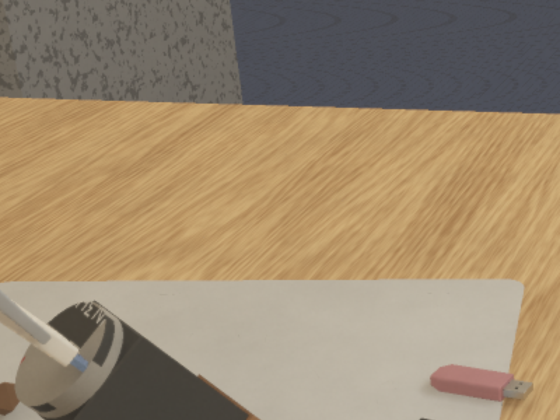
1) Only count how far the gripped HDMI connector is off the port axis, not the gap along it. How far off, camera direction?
16.1 mm too close to the camera.
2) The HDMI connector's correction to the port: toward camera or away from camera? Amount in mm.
Away from camera, 16.1 mm.
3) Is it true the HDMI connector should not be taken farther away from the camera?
No
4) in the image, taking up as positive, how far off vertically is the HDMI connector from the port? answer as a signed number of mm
-1.8 mm
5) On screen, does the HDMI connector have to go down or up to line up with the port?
Up
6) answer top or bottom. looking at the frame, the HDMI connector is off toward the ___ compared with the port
bottom
